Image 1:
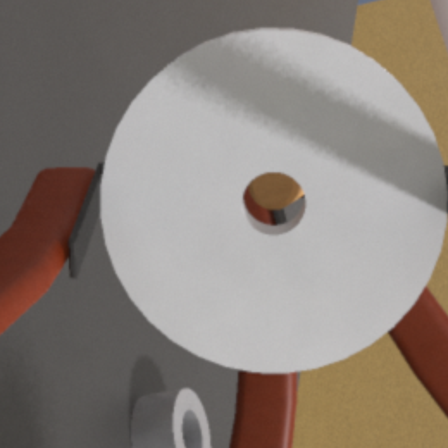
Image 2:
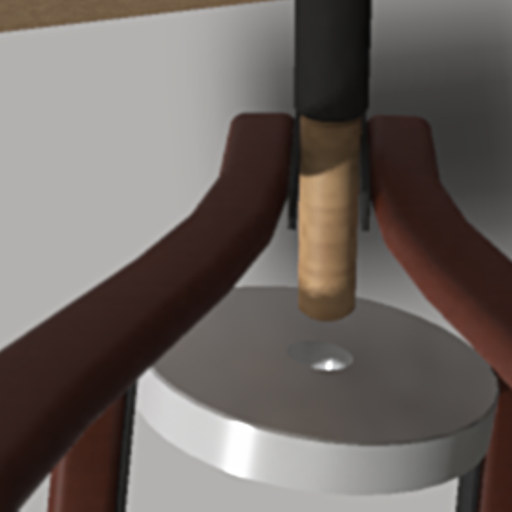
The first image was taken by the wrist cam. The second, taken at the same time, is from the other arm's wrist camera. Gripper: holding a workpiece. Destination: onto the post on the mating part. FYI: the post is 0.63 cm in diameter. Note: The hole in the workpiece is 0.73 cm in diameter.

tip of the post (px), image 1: [272, 184]
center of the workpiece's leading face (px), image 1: [273, 194]
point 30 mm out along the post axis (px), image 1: [225, 210]
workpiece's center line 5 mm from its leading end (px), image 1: [273, 202]
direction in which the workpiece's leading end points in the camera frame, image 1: [0.02, -0.09, 1.00]
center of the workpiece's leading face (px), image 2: [319, 354]
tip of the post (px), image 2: [326, 310]
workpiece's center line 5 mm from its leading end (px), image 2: [313, 397]
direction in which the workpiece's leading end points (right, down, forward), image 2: [0.15, -0.97, -0.20]
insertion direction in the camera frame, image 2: [0.02, -0.95, -0.32]
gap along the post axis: 5 mm
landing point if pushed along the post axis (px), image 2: [320, 314]
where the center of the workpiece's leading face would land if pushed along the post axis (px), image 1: [280, 191]
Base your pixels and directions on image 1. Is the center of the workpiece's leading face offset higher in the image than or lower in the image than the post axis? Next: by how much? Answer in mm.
lower, 1 mm
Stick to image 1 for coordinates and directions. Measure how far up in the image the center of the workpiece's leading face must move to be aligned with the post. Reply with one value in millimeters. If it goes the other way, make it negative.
1
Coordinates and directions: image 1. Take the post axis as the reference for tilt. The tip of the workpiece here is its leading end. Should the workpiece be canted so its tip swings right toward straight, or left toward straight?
Right
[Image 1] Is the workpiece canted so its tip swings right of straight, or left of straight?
Left
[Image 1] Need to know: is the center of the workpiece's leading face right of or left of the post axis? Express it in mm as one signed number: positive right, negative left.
1
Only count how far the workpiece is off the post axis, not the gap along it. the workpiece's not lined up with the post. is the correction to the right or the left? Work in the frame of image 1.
to the left
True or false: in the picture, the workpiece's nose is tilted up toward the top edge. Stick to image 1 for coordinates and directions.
True
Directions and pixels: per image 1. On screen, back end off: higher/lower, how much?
Lower, 5°
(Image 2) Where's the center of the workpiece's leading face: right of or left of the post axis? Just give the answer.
left
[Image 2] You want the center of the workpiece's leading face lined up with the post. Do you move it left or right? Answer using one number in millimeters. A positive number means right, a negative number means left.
1
